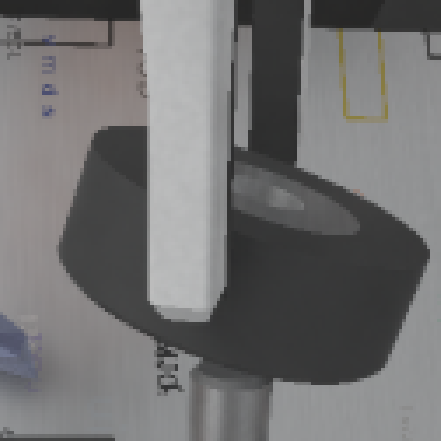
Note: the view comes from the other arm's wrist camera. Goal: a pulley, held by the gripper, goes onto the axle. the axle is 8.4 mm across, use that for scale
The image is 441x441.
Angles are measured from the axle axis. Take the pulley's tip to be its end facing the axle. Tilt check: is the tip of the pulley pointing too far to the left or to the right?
left

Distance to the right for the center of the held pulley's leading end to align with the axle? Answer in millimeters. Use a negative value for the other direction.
1.2

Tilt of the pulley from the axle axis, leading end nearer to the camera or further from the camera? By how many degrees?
further, 2°

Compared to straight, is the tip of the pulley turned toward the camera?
No

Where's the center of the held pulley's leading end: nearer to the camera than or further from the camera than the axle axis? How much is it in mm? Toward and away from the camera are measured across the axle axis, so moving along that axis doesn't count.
further, 1.1 mm

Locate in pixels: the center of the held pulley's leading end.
x=222, y=302

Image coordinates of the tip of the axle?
x=231, y=368

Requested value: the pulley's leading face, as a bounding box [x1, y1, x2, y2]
[56, 231, 385, 389]

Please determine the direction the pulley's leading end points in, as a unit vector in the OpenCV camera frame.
[-0.32, 0.90, 0.29]

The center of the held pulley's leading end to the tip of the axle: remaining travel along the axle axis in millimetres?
6.4 mm

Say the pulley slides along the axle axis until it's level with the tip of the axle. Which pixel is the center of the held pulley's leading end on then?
x=219, y=363

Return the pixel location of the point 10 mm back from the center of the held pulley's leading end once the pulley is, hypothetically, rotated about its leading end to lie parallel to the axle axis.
x=228, y=204

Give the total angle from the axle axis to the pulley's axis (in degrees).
16°
